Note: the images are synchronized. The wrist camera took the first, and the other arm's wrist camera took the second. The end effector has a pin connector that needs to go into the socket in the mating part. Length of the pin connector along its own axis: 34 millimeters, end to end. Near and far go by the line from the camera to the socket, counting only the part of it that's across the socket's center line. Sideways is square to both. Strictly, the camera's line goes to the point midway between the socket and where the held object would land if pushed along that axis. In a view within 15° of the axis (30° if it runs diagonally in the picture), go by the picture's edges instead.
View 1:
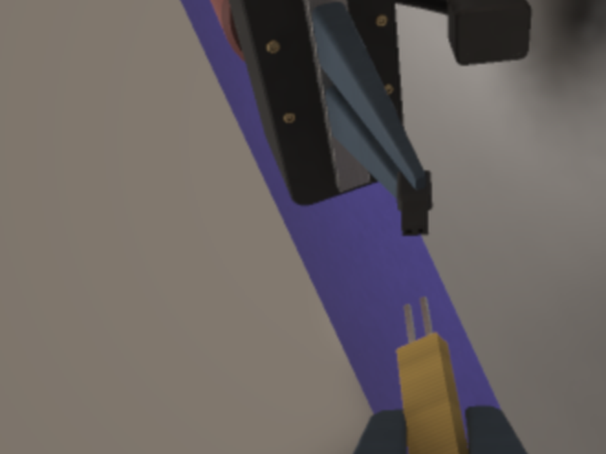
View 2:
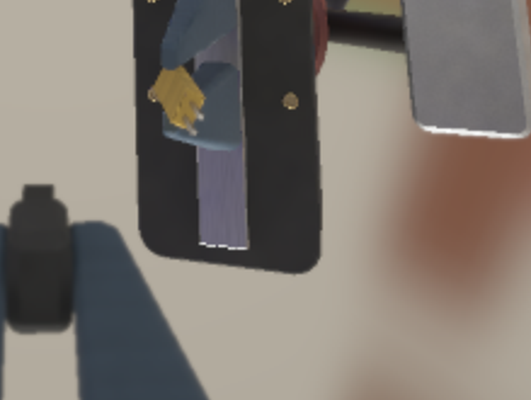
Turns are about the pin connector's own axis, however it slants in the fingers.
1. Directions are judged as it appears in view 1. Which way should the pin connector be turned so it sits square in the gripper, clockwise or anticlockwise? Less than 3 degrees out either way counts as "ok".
clockwise
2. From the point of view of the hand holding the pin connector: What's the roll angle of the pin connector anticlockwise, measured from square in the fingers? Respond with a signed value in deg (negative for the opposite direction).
26
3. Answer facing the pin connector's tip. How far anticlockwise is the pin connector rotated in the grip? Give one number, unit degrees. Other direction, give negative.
-26
